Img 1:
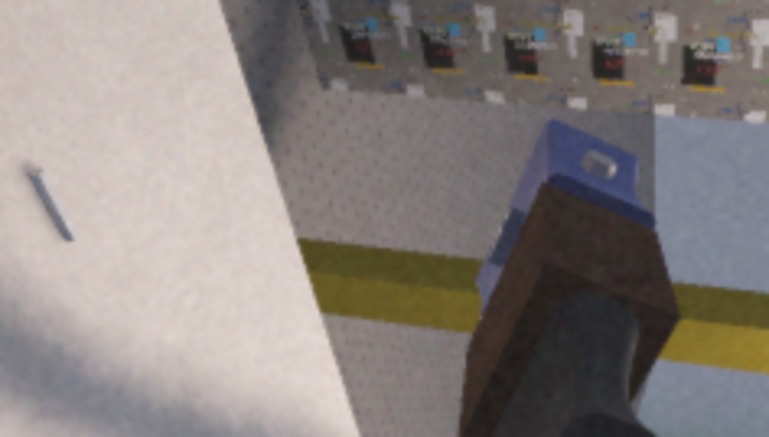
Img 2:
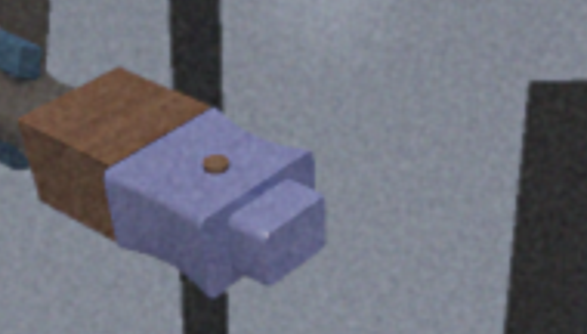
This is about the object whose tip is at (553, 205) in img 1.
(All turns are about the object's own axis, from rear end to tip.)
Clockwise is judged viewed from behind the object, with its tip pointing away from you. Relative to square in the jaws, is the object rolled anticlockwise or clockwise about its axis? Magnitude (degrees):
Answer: Clockwise, 24°
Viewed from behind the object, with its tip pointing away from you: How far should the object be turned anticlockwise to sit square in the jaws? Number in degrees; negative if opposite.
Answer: +24
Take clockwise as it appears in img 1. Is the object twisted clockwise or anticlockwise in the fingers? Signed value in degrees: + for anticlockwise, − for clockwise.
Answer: -24
